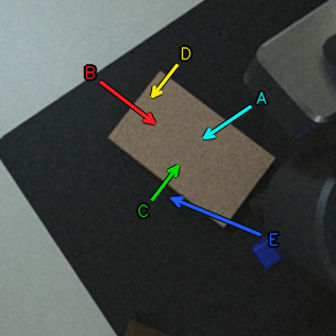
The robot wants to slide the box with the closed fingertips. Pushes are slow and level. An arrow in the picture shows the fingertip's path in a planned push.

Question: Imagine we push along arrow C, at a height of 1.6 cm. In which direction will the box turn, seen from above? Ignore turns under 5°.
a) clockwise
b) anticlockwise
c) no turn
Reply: c
